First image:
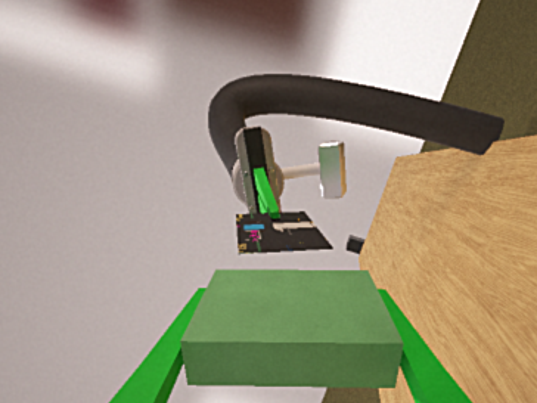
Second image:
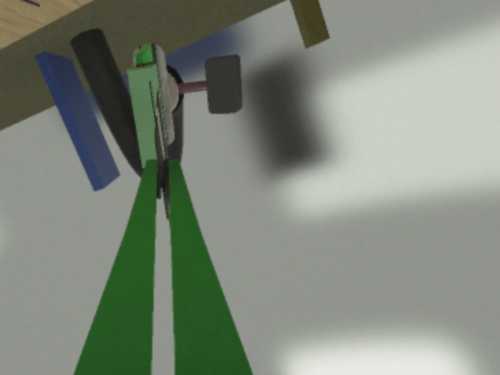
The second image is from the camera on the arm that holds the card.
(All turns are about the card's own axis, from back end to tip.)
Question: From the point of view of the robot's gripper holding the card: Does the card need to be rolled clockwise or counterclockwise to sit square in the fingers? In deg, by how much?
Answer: 7° clockwise
